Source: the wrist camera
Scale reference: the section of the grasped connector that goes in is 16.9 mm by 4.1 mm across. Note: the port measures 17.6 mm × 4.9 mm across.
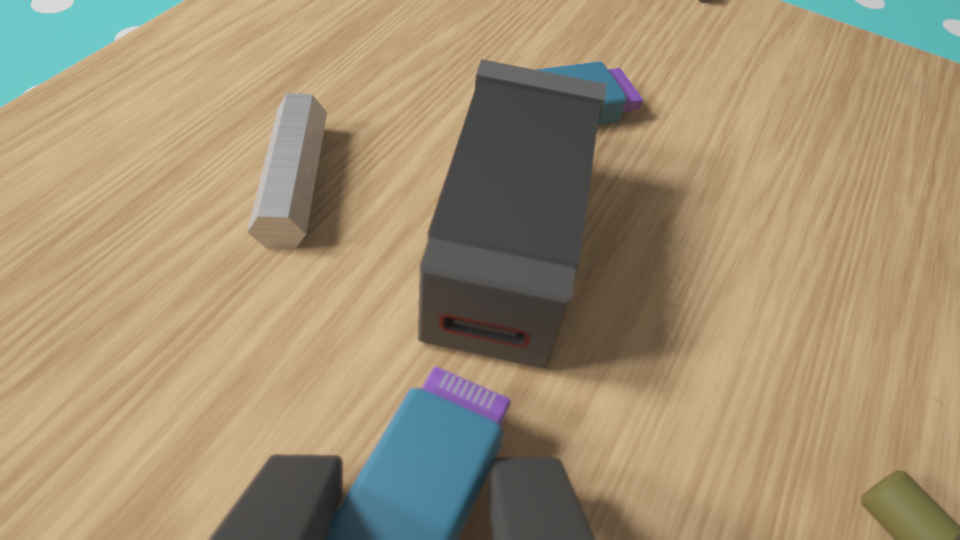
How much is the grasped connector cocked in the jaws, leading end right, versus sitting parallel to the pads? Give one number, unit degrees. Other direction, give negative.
25
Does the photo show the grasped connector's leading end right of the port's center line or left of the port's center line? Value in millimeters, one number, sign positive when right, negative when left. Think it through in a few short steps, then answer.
Leading end at [472, 386], port at [484, 331]
Gap along the axis ≈ 13.2 mm
Pushed straight in, it lands at [484, 331]
Its miss has a component of 0.7 px right
Scale that way ≈ 4.75 px/mm
Offset = 0.7 / 4.75 = 0.1 mm
=> 0.1
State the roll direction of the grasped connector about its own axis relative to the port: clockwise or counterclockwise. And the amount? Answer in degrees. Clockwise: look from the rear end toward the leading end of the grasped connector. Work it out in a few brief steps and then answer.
Across its leading end, its midline runs from [434, 369] to [511, 403]
Matched to the port, that would run from [434, 369] to [510, 404]
So it's rolled about 2° counterclockwise
=> counterclockwise, 2°
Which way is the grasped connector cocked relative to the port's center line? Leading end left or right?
right
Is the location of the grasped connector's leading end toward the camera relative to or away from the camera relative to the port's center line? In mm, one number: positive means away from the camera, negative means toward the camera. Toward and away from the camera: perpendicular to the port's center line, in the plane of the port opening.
0.2
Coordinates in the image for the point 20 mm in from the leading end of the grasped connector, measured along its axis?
[425, 475]
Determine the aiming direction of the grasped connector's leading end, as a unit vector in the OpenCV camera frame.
[0.42, -0.70, 0.58]
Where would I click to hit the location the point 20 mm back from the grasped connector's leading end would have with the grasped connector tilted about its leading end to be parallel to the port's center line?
[449, 483]
